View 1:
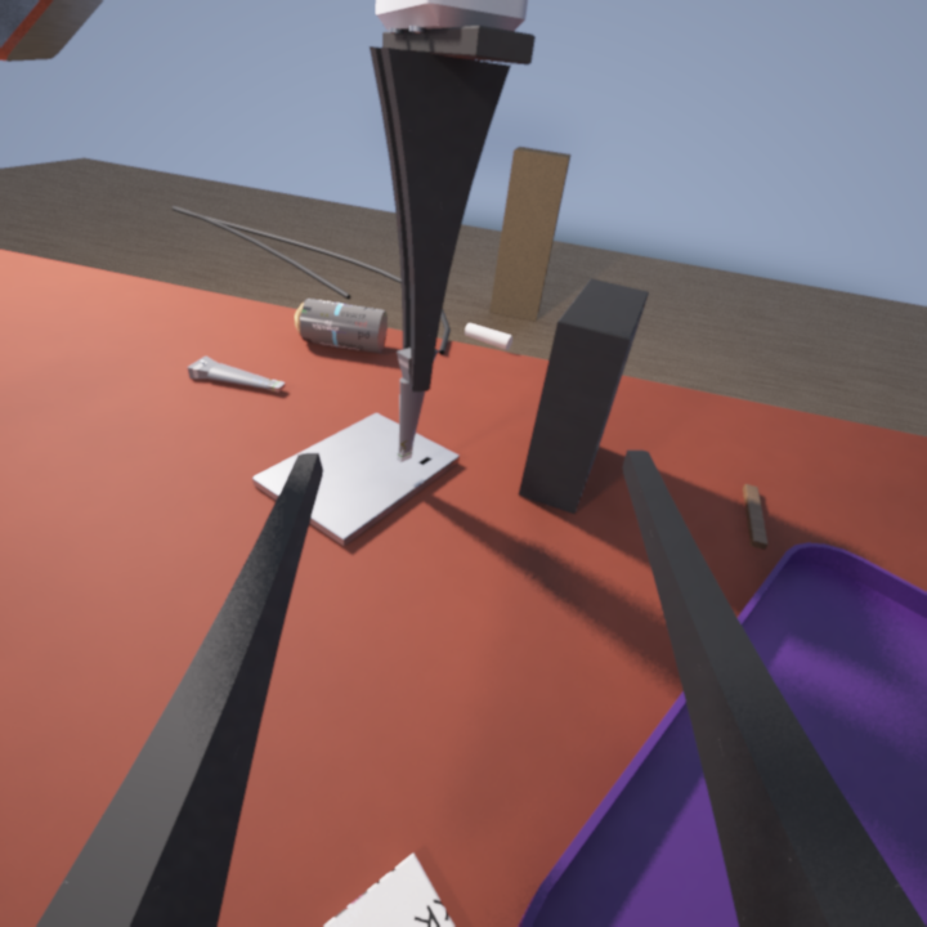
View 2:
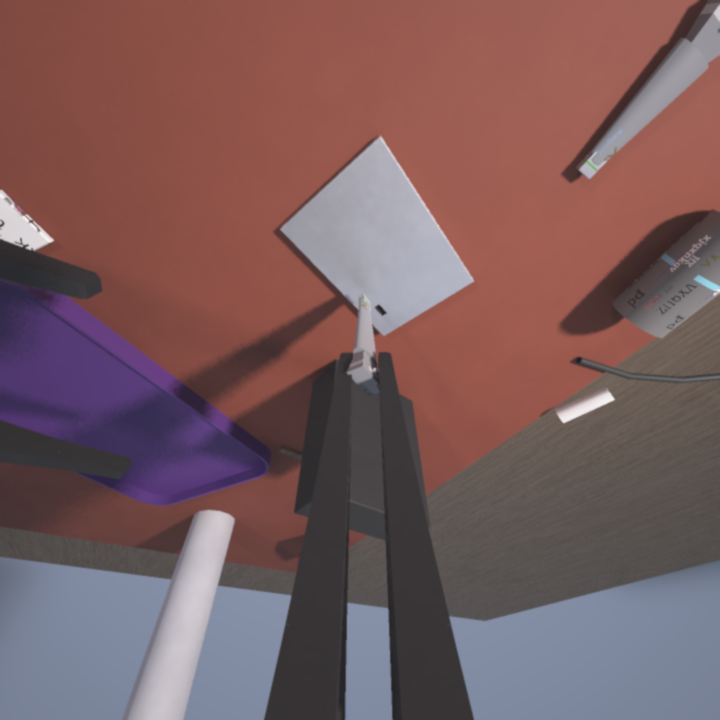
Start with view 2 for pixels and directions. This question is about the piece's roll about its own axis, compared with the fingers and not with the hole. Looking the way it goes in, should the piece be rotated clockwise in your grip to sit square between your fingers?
Yes
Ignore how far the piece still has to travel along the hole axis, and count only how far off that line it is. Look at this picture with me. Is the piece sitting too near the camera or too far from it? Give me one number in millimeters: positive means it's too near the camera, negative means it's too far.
+14.7 mm
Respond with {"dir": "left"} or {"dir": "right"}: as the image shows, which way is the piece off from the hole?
{"dir": "left"}
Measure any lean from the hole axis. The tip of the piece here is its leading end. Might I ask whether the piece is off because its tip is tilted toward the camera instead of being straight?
Yes
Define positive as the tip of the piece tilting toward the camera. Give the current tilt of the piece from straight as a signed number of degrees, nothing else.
3
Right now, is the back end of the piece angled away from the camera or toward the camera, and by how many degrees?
Away from the camera, 3 degrees
